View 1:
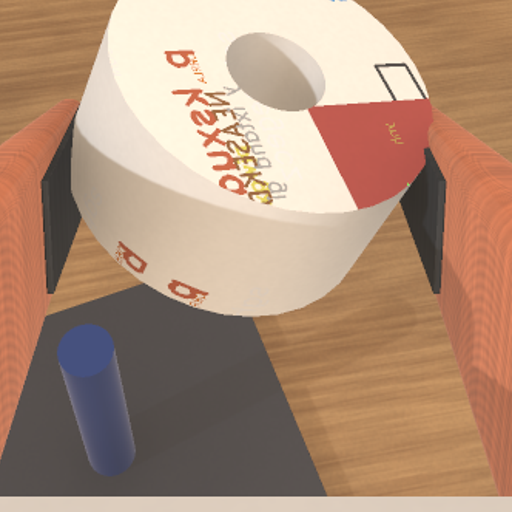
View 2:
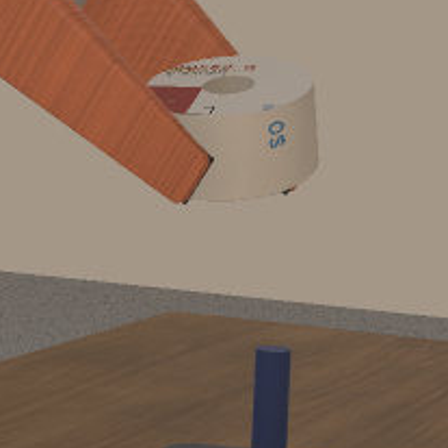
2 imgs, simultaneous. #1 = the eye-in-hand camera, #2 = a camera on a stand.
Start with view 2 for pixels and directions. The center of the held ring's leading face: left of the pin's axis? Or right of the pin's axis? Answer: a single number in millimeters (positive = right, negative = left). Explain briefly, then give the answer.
Lower end at [235, 166], pin at [273, 348]
Gap along the axis ≈ 46.6 mm
Pushed straight on, it lands at [226, 361]
Its miss has a component of 45.8 px left
Scale that way ≈ 4.07 px/mm
Offset = 45.8 / 4.07 = 11.3 mm
Answer: -11.3
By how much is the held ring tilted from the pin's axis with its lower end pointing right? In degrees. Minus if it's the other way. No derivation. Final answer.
+6
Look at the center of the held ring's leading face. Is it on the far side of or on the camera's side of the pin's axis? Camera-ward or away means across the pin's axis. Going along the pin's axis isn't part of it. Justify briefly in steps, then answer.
View 2: lower end at [235, 166], pin at [273, 348]
View 1: lower end at [219, 179], pin at [85, 350]
Let g be the gap along the axis, d the offset away from view 2's camera, and s the offset to the right in view 2
s ≈ -11.3 mm
In view 2 it looks 42.4 mm out along the axis: 0.98 g + 0.18 d = 42.4
In view 1 it looks 21.8 mm across the axis (right is positive): -0.97 d - 0.25 s = 21.8
Solving: g = 46.9 mm, d = -19.6 mm
Answer: Camera's side
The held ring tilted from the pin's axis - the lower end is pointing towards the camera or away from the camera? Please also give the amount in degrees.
Away, 19°
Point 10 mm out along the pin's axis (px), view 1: [78, 321]
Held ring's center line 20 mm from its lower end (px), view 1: [273, 75]
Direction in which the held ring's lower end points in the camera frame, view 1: [-0.33, 0.68, 0.66]
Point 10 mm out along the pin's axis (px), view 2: [275, 308]
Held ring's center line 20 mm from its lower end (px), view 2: [228, 87]
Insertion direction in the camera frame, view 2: [-0.04, 1.00, 0.04]
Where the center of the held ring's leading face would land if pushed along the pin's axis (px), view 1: [224, 342]
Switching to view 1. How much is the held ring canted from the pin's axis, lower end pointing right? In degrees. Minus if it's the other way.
-20
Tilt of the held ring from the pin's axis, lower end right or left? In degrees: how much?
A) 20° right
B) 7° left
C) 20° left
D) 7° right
C
